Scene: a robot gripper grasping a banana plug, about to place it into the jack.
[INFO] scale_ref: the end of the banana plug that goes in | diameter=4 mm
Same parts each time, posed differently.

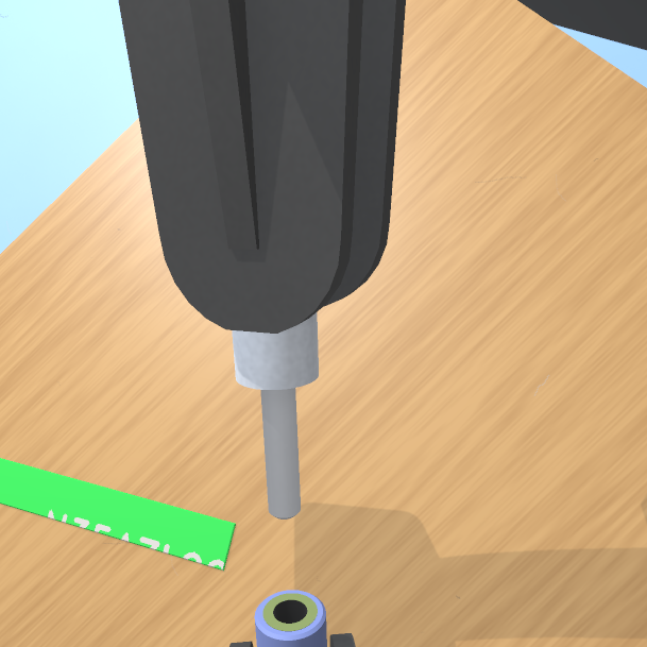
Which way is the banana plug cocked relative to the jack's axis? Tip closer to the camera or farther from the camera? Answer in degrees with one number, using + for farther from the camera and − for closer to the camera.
0.0
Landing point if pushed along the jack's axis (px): (290, 611)

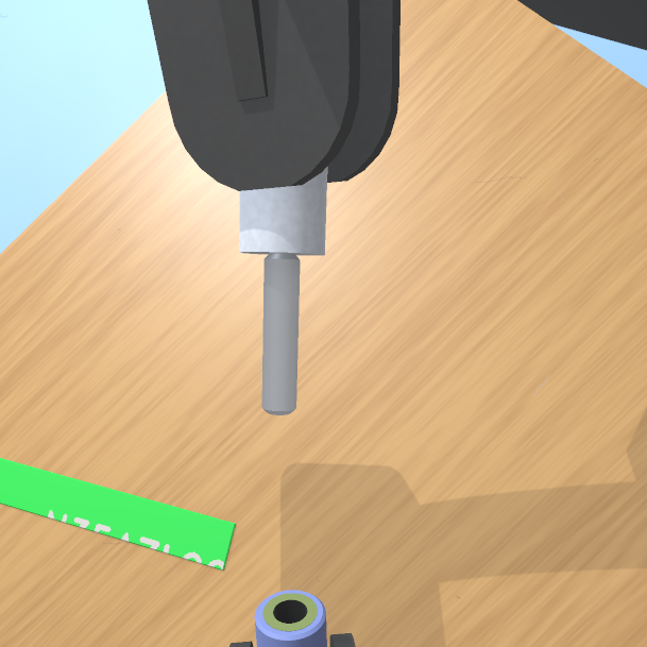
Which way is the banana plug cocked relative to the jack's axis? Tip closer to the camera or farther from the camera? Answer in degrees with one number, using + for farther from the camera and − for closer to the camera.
-9.2
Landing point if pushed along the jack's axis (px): (290, 611)

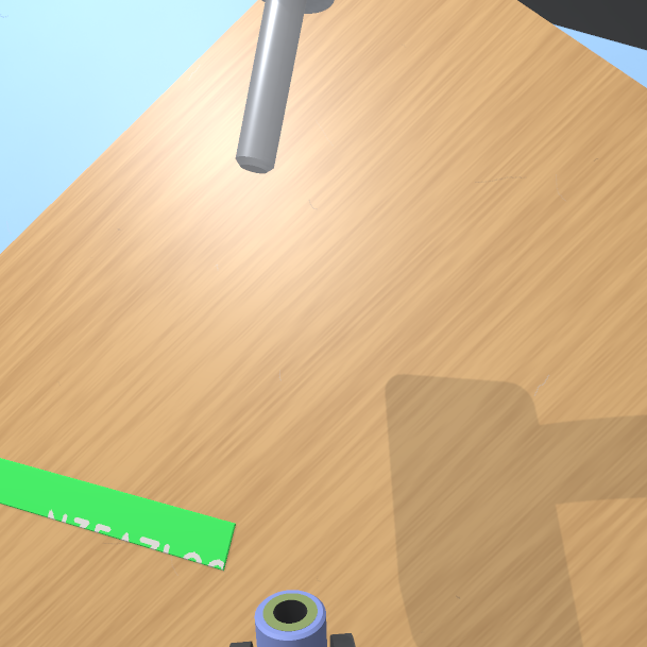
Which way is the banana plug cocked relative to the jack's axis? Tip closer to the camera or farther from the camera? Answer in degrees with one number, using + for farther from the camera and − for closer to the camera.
-13.7
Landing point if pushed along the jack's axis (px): (280, 609)

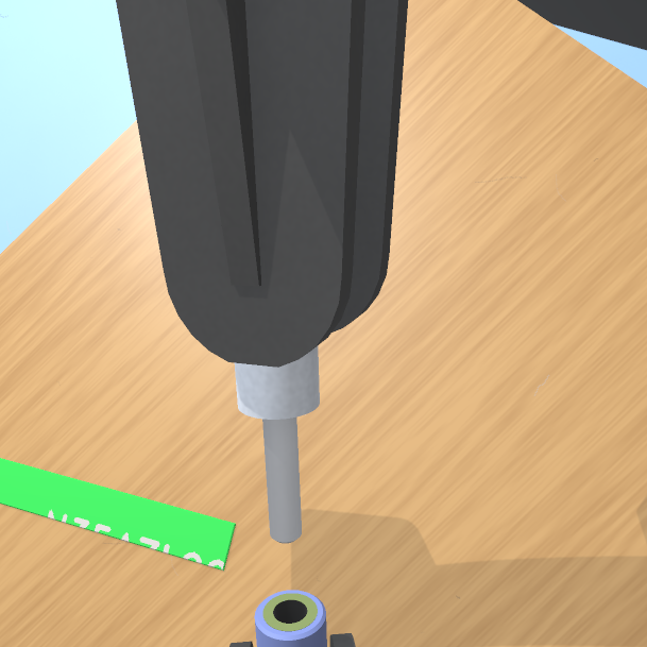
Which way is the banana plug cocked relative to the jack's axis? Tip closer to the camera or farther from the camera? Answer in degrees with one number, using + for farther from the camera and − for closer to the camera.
0.0
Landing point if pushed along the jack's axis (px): (290, 611)

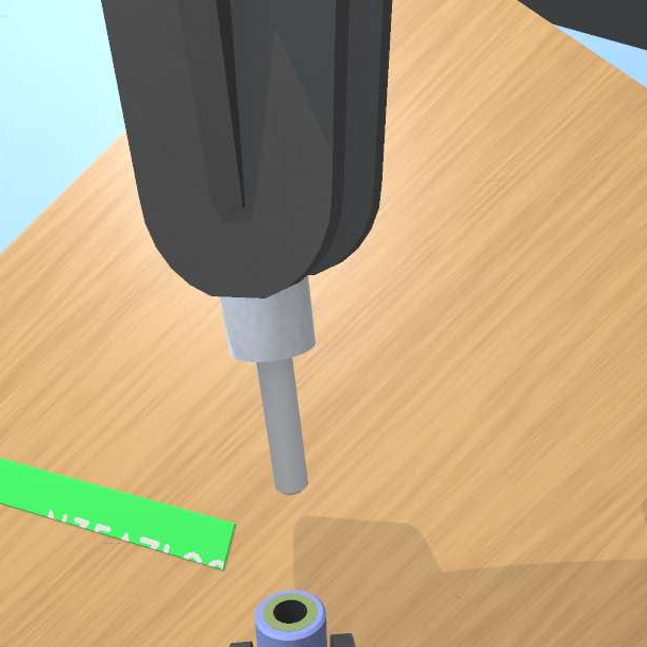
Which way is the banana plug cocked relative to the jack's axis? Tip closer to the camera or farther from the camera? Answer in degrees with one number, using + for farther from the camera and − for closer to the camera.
1.9
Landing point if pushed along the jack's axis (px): (298, 615)

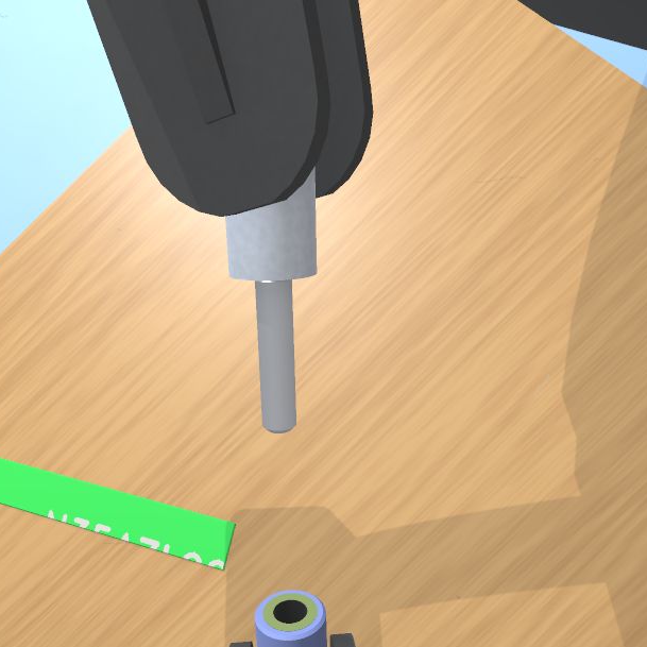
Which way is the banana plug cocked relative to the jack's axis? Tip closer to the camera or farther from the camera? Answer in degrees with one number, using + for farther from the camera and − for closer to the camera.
-1.2
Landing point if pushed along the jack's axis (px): (289, 611)
